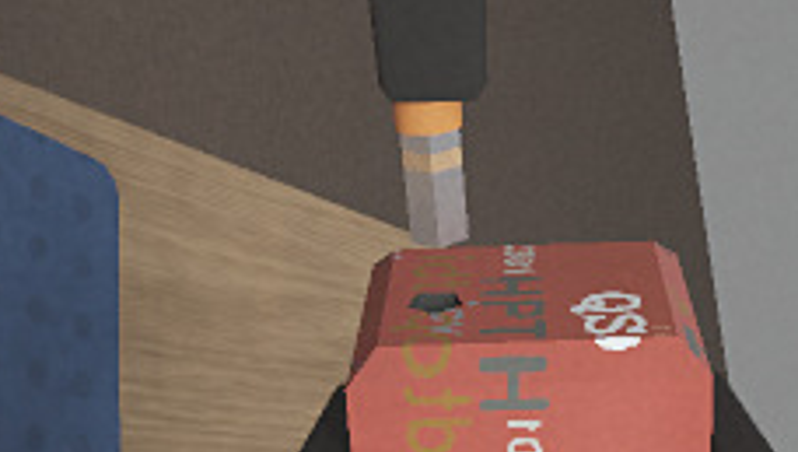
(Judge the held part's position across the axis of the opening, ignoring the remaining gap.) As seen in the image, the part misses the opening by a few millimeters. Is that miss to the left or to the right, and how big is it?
To the right, 1 mm
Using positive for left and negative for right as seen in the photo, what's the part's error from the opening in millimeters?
-1 mm
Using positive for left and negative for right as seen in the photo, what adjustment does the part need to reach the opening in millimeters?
+1 mm
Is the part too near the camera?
Yes
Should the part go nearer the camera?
No
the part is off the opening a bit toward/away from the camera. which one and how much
toward, 3 mm
